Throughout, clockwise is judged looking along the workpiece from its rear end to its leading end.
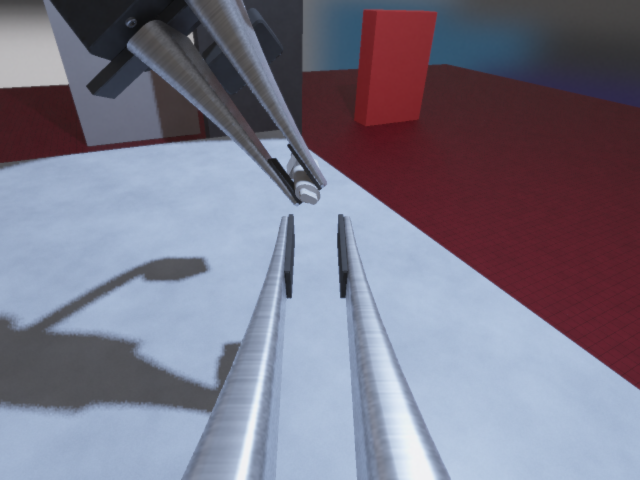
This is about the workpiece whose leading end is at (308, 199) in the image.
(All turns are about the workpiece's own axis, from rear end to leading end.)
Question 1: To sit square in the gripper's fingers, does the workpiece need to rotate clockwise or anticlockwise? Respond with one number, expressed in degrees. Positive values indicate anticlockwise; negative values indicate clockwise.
+25

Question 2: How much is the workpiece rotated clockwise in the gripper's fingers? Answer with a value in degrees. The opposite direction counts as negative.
+25
